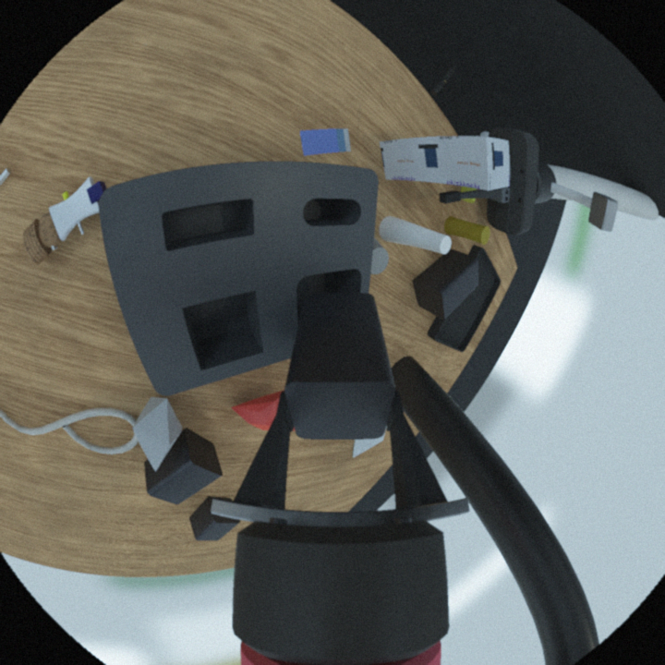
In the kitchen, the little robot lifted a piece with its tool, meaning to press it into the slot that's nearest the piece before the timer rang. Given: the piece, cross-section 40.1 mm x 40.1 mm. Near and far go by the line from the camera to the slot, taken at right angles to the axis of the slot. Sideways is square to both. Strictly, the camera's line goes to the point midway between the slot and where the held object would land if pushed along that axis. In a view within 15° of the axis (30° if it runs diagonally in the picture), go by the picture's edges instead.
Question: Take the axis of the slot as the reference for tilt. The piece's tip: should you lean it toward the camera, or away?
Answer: toward

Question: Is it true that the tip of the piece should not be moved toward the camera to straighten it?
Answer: No

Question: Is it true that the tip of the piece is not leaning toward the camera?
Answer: Yes

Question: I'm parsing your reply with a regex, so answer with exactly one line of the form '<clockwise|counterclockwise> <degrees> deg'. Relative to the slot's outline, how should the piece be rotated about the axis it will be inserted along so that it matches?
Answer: clockwise 4.0 deg

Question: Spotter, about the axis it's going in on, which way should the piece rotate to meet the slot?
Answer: Clockwise

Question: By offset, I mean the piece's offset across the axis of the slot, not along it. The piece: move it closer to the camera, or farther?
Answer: Closer

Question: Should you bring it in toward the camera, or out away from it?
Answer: In toward the camera

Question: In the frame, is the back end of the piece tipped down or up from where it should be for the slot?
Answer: down

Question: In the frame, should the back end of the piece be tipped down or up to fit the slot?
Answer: up

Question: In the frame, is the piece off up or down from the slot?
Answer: down
